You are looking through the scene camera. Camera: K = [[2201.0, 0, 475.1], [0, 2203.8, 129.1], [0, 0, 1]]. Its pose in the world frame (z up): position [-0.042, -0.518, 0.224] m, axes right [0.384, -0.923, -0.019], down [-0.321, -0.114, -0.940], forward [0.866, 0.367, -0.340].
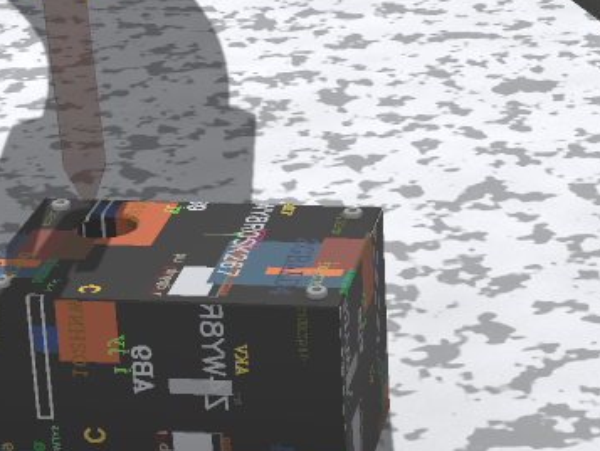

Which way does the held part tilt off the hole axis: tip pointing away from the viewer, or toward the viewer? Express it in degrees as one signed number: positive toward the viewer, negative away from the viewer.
2
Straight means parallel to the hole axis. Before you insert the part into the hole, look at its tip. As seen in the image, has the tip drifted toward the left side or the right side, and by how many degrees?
The right side, 2 degrees
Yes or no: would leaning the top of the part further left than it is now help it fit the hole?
no
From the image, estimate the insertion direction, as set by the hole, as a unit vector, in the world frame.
[0.00, 0.00, -1.00]
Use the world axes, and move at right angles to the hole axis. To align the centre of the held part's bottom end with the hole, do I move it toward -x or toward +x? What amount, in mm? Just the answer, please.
-x, 7.4 mm
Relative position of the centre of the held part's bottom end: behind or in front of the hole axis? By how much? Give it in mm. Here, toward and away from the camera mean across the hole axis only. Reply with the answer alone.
behind, 11.0 mm
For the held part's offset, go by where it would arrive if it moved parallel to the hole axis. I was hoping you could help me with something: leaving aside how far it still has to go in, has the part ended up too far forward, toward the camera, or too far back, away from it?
back
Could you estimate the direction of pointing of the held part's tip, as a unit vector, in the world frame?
[-0.01, -0.05, -1.00]
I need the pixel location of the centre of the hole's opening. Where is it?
(106, 225)
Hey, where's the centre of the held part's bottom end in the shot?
(89, 201)
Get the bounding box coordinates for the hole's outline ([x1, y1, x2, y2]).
[75, 213, 137, 237]
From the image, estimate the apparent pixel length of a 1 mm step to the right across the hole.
4.8
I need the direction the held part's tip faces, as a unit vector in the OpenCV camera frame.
[0.06, 0.95, 0.32]
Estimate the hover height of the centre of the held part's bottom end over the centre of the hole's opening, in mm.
1.4 mm
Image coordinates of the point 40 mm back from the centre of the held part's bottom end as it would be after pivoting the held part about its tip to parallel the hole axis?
(74, 24)
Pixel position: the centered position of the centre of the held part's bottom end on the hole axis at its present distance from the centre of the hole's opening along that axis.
(105, 219)
